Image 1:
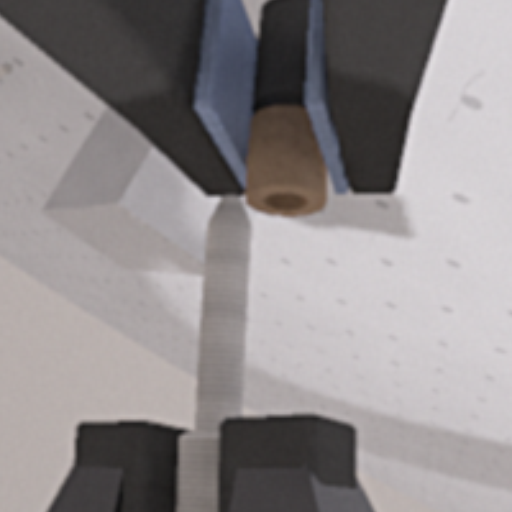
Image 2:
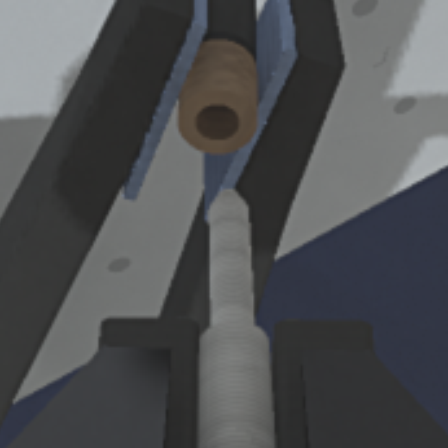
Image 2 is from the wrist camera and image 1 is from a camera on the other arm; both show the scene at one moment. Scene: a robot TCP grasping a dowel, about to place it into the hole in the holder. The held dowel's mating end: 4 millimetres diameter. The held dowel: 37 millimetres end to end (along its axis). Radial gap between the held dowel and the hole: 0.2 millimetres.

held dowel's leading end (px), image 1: (231,199)
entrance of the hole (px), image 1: (285,202)
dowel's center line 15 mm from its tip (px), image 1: (221,365)
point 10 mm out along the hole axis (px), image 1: (281,300)
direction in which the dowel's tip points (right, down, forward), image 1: [0.00, -0.95, 0.31]
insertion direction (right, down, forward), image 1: [-0.01, -0.94, 0.35]
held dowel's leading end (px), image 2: (228,196)
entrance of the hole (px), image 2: (217,122)
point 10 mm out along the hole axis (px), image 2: (215,188)
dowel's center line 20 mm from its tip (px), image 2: (233,335)
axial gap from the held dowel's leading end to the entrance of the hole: 2.5 mm
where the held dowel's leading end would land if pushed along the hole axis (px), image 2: (228,180)
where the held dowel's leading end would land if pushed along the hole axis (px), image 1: (233,174)

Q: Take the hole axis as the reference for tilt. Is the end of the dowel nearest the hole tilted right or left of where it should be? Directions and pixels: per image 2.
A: left

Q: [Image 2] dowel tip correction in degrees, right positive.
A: 1.8

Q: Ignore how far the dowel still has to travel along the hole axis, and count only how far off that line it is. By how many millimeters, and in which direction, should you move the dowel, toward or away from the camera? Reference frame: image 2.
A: 7.6 mm toward the camera

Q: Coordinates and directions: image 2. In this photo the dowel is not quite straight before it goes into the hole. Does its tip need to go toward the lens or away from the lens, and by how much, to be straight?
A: Toward the lens, 2.1°

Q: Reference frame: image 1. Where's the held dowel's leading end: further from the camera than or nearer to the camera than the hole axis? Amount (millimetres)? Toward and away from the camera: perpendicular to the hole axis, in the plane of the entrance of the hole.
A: 5.8 mm nearer

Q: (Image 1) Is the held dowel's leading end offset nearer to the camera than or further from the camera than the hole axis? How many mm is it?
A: 5.8 mm nearer

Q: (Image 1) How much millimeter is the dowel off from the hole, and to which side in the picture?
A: 5.1 mm to the left

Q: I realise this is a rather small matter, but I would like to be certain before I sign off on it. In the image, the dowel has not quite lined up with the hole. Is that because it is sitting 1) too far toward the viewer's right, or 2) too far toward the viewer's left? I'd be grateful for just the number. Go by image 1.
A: 2
